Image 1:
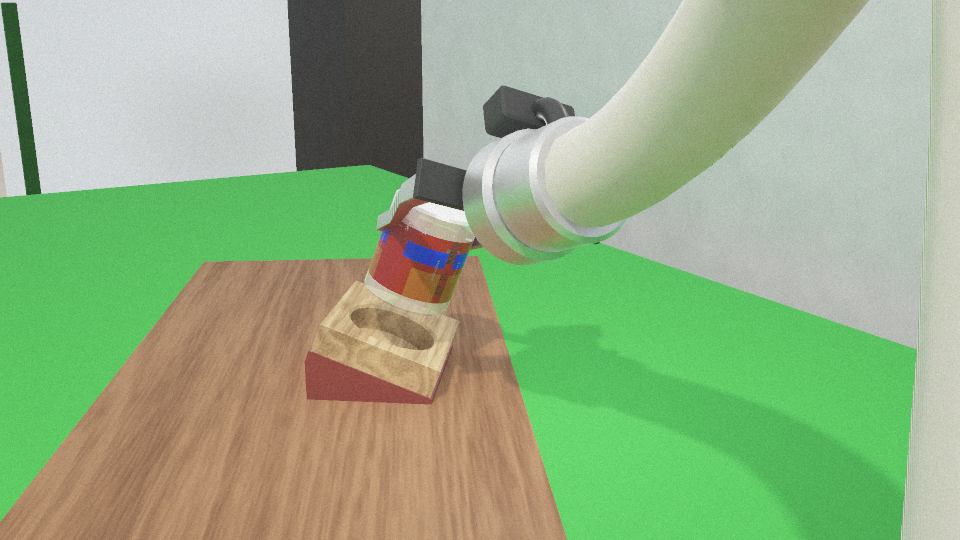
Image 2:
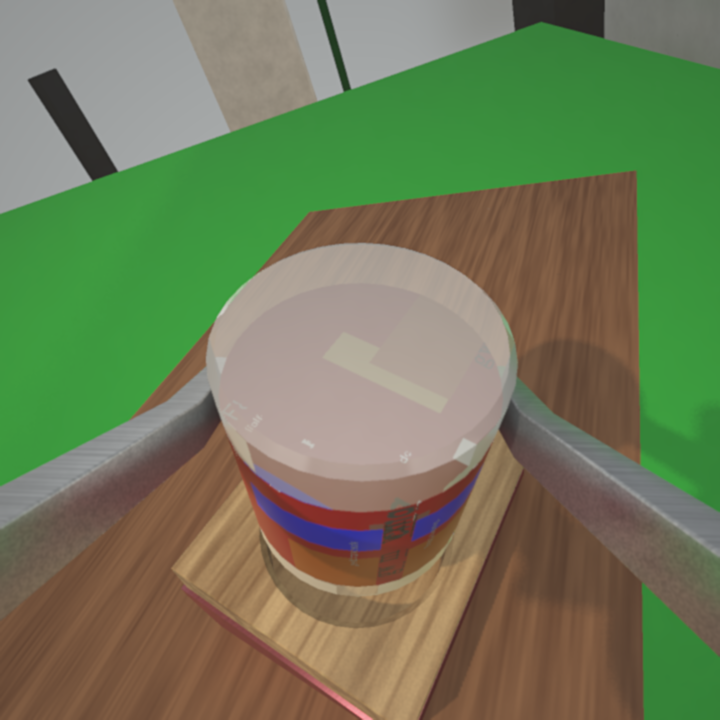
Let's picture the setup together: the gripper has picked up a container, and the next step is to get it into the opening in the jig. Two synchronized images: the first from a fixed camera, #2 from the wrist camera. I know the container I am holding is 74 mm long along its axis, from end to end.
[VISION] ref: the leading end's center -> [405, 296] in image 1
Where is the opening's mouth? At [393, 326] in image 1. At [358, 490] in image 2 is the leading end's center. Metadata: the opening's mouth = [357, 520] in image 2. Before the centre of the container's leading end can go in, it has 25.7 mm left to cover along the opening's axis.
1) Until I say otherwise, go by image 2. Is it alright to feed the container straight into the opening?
Yes. It's lined up and straight, so slide it straight in.
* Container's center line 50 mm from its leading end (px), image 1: [428, 234]
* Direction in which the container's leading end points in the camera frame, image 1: [-0.35, 0.89, 0.29]
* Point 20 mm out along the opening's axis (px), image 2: [357, 497]
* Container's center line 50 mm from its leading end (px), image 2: [360, 400]
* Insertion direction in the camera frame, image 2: [-0.02, 0.64, 0.77]
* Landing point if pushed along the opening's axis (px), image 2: [357, 522]
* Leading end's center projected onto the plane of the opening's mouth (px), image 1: [393, 326]
